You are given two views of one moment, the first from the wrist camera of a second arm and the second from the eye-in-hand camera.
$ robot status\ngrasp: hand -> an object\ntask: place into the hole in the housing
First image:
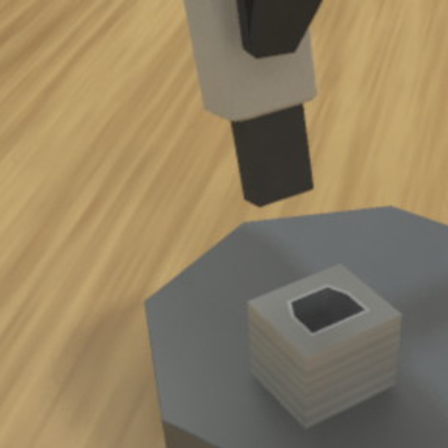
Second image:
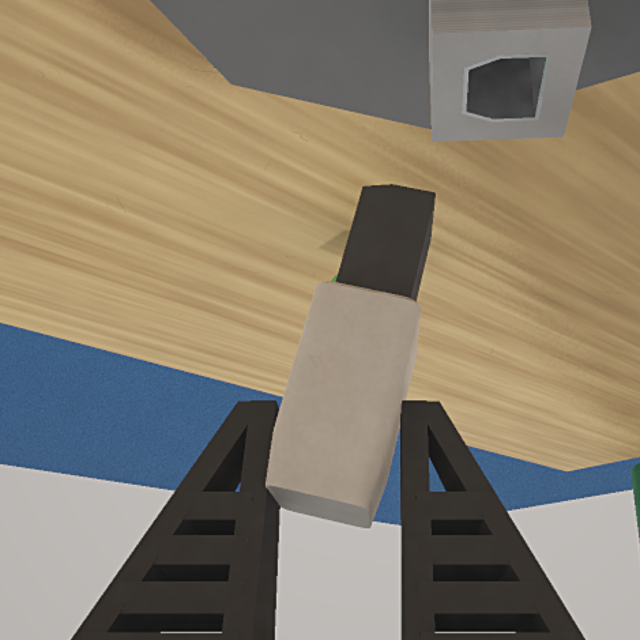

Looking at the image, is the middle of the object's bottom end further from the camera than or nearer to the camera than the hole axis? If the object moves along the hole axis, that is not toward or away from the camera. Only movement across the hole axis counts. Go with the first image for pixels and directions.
further
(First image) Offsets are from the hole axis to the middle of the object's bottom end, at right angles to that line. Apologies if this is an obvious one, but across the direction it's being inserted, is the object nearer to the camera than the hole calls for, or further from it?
further
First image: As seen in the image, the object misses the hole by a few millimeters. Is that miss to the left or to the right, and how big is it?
To the left, 9.7 mm
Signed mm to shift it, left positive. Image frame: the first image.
-9.7 mm
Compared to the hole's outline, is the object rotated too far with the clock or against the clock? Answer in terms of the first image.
with
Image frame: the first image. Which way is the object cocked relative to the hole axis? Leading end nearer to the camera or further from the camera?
nearer
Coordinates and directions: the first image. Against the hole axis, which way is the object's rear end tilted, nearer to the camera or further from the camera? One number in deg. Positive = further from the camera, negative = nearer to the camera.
11
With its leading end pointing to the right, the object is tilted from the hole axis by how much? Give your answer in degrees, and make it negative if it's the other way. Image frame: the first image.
7
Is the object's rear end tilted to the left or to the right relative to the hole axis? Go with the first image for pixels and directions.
left
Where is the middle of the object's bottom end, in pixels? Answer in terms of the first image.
(274, 192)
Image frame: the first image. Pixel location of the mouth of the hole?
(324, 308)
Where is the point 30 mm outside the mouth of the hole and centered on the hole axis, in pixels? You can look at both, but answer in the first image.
(327, 169)
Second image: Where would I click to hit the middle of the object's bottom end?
(398, 209)
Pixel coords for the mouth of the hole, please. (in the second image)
(503, 89)
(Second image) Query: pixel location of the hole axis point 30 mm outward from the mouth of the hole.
(518, 278)
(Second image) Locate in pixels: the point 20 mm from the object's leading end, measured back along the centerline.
(363, 343)
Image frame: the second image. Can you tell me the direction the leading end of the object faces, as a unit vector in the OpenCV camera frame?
[0.22, -0.90, 0.38]
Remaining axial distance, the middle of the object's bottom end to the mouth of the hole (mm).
18.3 mm
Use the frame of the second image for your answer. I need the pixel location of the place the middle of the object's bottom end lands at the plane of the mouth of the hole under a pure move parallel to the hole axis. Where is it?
(397, 100)
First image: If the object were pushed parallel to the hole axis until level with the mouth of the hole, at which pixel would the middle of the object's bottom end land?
(276, 272)
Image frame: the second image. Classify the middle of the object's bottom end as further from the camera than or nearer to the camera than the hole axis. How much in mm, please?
0.5 mm further
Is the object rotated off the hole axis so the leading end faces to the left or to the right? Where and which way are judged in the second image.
right
